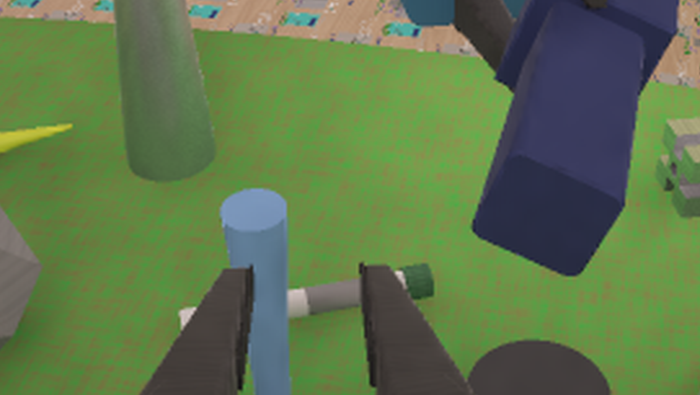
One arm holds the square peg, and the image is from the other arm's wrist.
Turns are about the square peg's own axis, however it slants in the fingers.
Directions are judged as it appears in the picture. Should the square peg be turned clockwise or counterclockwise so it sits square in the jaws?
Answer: counterclockwise

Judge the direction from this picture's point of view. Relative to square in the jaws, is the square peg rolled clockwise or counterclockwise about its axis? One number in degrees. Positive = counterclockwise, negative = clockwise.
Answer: -17
